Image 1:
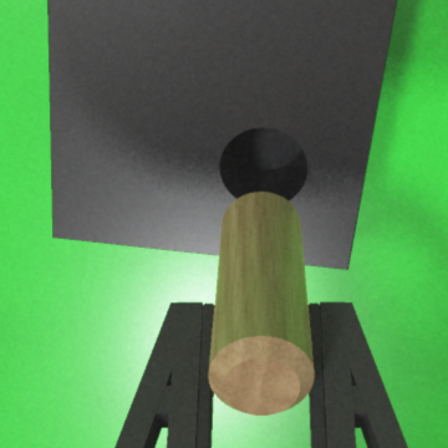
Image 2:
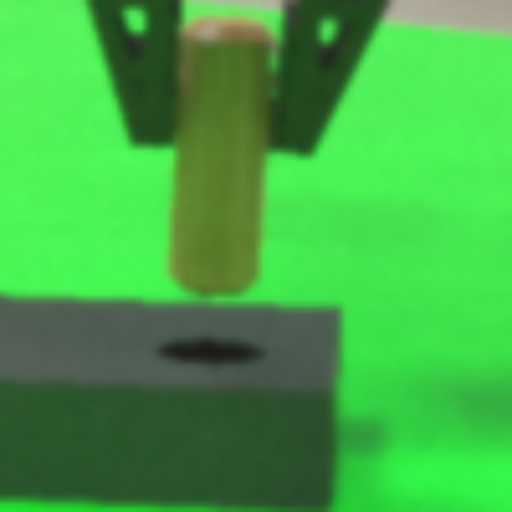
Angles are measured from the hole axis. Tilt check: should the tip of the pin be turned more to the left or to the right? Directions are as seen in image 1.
right
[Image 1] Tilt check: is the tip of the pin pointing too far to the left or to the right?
left
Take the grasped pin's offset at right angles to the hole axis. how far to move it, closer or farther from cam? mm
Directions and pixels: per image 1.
closer, 4 mm
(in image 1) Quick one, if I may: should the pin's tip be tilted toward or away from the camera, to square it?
Away
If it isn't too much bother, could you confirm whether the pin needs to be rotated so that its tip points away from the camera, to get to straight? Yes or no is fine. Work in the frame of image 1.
Yes
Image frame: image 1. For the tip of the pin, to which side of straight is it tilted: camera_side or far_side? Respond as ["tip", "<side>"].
["tip", "camera_side"]
